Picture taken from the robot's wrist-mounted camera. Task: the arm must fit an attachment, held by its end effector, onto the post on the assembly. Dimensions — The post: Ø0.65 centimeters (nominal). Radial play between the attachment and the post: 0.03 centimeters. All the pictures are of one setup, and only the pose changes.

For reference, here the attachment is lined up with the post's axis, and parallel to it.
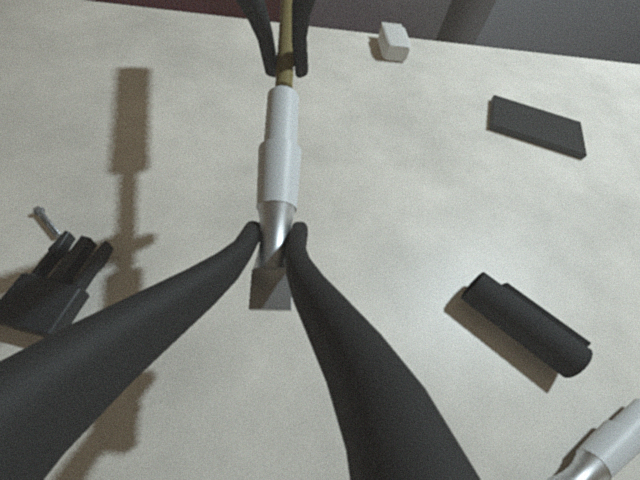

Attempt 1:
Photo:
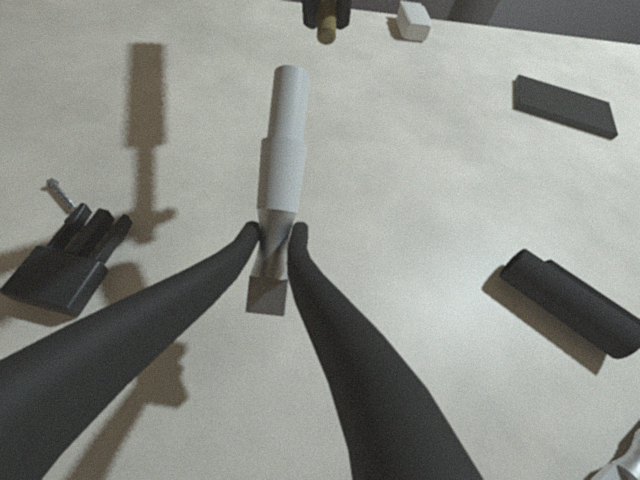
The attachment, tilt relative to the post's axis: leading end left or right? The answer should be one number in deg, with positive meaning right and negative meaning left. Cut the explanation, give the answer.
4
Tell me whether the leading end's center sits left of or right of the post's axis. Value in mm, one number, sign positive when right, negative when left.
-10.7
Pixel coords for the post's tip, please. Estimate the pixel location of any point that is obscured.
[326, 38]
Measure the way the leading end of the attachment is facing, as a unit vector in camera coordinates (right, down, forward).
[0.11, -0.99, 0.03]
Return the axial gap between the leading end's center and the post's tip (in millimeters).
15.6

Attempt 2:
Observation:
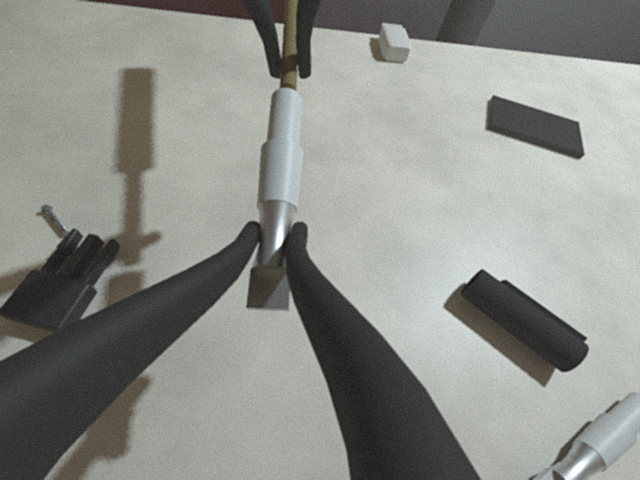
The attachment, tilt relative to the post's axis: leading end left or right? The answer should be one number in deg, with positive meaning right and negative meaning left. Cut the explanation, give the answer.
2
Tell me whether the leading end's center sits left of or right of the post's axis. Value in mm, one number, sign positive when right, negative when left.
-0.2
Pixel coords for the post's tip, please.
[287, 91]
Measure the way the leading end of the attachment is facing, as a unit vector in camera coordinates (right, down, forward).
[0.04, -0.94, 0.34]
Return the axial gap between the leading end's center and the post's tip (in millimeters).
5.2

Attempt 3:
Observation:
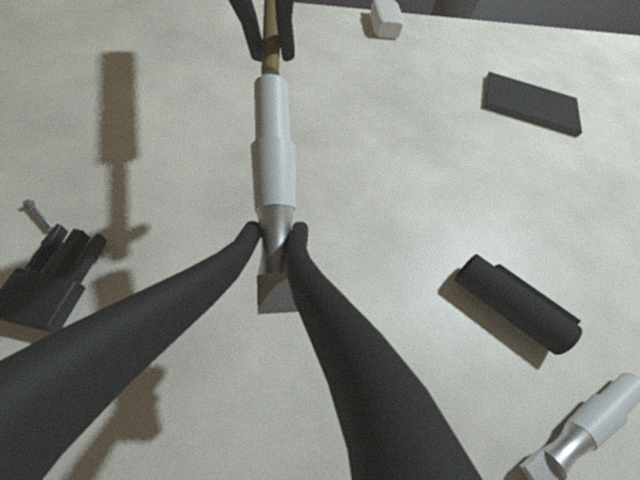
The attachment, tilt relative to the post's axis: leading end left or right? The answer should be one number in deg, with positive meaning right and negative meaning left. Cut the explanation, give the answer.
-3
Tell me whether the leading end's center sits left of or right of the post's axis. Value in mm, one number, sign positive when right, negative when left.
0.4
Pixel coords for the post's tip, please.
[270, 75]
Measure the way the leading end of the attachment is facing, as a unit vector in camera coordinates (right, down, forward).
[-0.06, -0.98, 0.17]
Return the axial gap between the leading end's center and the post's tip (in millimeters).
6.8

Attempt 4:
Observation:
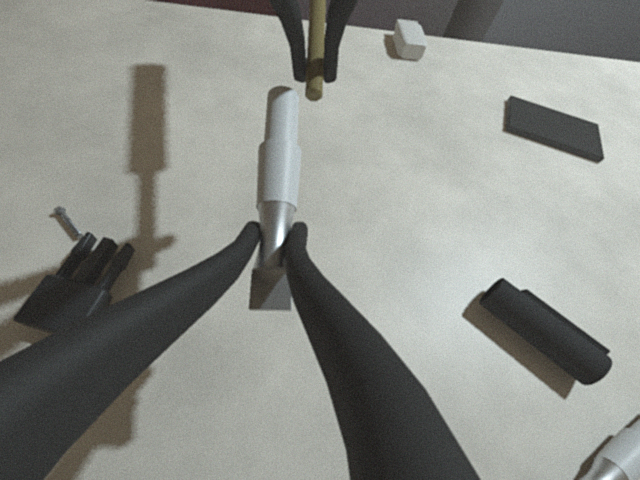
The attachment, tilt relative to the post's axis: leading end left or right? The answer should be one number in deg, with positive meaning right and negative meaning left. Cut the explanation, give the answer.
-1
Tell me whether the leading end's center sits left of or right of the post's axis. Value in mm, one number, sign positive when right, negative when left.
-10.9
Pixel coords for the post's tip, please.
[313, 97]
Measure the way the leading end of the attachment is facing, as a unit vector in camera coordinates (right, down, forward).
[0.01, -0.95, 0.31]
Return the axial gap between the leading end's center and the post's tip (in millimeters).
0.3

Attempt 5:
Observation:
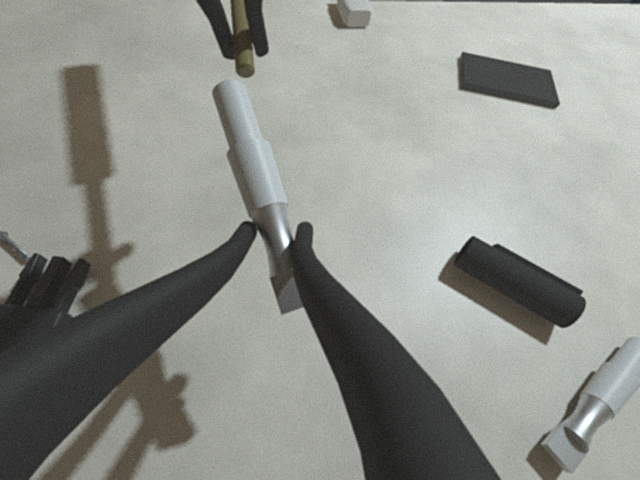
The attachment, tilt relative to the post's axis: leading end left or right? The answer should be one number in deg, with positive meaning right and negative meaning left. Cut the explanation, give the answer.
-13
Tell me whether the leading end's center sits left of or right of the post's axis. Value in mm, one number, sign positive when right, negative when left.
-5.9
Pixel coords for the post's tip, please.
[245, 73]
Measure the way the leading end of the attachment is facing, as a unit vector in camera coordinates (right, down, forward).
[-0.33, -0.93, 0.15]
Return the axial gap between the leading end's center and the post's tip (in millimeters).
4.9

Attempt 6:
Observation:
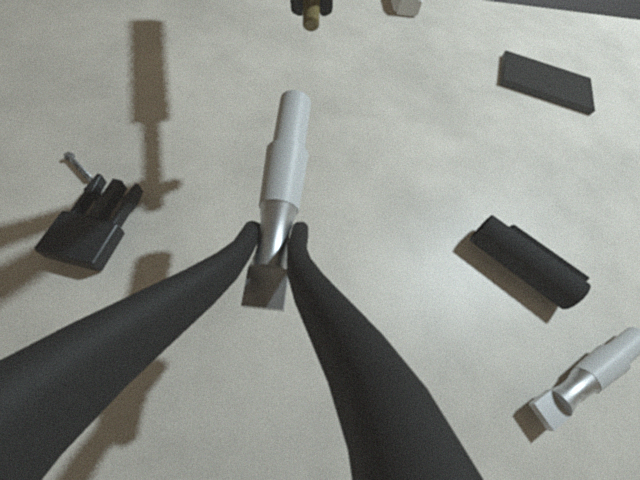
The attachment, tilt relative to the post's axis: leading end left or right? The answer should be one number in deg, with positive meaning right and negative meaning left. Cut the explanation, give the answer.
5
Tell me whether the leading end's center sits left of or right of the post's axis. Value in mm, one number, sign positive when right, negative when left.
-4.8
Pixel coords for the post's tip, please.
[310, 26]
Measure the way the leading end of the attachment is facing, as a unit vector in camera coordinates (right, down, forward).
[0.10, -0.93, 0.35]
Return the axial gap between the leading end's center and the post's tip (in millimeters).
30.5

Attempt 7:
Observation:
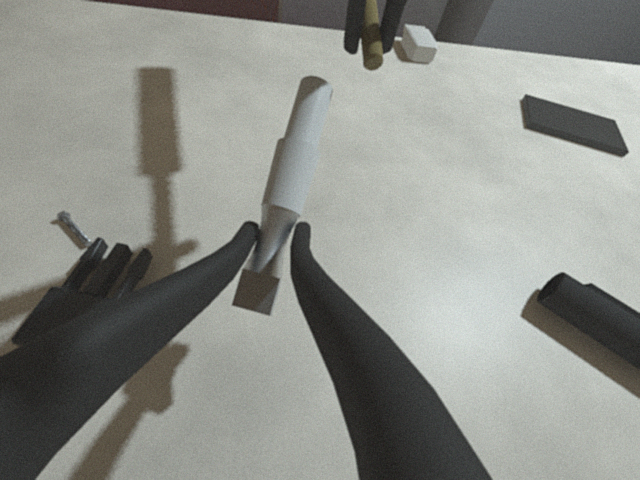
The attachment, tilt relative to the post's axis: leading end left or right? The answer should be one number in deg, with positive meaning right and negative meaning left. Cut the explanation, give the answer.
18
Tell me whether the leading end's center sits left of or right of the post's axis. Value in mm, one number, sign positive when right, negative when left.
-18.7
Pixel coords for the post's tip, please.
[373, 64]
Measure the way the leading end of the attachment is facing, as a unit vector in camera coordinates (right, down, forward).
[0.26, -0.96, 0.14]
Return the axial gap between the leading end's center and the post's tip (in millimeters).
2.0
